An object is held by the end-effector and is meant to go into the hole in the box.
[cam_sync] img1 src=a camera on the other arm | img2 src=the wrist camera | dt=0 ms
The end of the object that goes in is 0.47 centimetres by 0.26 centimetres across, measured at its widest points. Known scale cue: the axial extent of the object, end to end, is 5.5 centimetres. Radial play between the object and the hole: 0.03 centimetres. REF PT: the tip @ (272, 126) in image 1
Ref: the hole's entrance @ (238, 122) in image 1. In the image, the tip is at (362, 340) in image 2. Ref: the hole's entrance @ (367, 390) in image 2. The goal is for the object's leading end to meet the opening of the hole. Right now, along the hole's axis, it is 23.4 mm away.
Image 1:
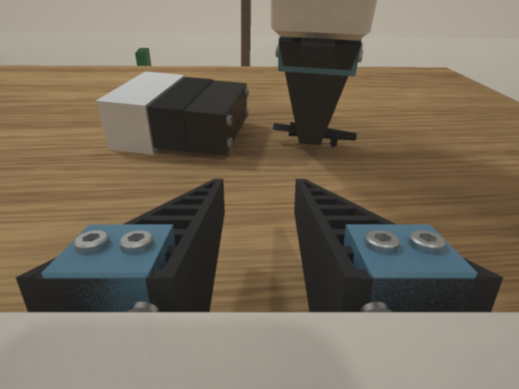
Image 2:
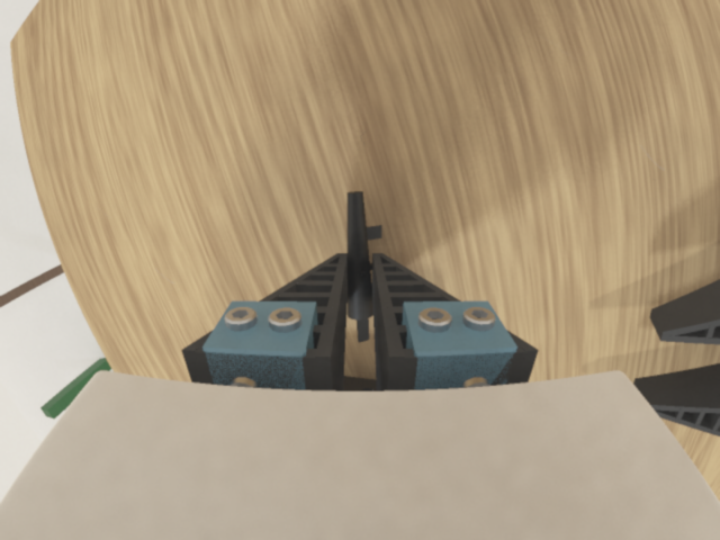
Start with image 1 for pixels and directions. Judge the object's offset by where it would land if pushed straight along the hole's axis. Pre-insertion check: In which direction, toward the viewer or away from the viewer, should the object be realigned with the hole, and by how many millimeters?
Toward the viewer, 2.8 mm
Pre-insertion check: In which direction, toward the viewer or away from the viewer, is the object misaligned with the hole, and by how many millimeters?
Away from the viewer, 2.8 mm
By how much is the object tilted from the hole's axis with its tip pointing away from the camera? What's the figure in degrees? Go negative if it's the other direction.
-3
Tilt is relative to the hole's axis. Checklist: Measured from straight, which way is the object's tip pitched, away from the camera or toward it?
The tip is pitched 3° toward the camera.
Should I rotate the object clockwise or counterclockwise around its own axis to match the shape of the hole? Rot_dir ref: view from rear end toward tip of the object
clockwise
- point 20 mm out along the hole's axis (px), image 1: (267, 125)
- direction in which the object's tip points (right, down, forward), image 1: [-0.99, -0.13, 0.07]
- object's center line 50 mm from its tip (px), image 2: (355, 207)
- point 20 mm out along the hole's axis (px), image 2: (367, 351)
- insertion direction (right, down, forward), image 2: [0.02, 0.93, 0.37]
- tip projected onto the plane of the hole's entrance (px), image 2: (363, 387)
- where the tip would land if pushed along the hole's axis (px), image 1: (238, 123)
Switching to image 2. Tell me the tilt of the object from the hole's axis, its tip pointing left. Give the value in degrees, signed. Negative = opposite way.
-2
